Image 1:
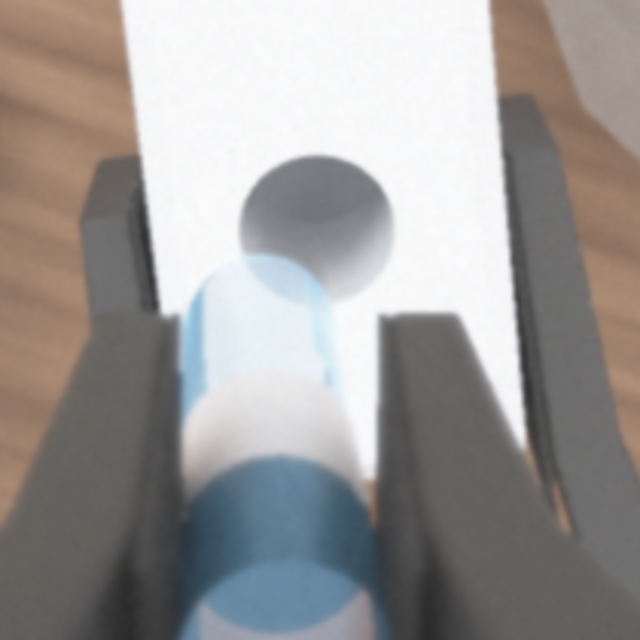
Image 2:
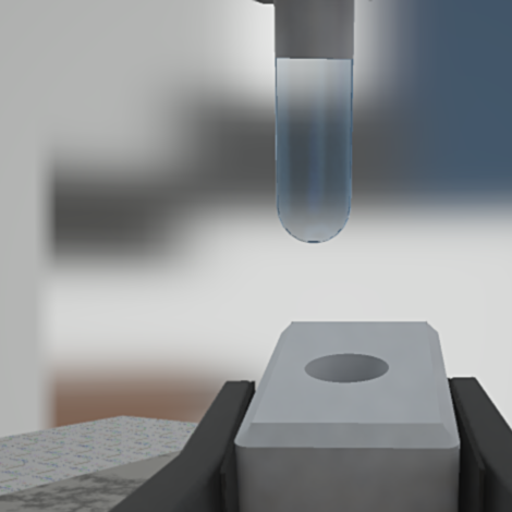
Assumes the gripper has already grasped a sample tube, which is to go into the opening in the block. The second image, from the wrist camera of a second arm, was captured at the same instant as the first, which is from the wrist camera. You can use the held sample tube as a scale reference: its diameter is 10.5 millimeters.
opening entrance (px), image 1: (316, 230)
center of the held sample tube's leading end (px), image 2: (313, 242)
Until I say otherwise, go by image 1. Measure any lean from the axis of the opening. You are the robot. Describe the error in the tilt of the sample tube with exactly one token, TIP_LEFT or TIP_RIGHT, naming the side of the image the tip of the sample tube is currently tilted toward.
TIP_LEFT
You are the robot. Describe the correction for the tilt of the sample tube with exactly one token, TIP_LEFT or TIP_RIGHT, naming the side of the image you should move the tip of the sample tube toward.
TIP_RIGHT
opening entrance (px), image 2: (346, 367)
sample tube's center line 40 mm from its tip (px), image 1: (279, 566)
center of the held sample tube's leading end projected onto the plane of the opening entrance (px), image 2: (317, 365)
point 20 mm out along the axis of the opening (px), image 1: (322, 316)
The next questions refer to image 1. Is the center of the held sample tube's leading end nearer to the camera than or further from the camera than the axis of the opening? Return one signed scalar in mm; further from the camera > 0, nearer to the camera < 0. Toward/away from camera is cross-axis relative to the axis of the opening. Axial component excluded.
-0.4
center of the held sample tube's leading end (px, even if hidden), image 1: (257, 306)
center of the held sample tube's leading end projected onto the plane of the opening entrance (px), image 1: (259, 226)
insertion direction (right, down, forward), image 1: [0.01, -0.25, 0.97]
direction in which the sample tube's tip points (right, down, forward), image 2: [-0.01, 0.95, 0.30]
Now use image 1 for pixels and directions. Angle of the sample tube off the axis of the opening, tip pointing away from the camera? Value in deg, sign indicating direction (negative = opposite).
-1
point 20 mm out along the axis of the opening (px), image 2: (344, 234)
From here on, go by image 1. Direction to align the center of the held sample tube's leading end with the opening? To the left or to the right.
right
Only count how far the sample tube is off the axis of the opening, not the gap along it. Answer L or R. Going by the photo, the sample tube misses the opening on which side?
L
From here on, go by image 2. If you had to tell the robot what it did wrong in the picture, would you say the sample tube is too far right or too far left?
I'd say it's too far left.
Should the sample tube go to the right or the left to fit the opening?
It should go to the right.
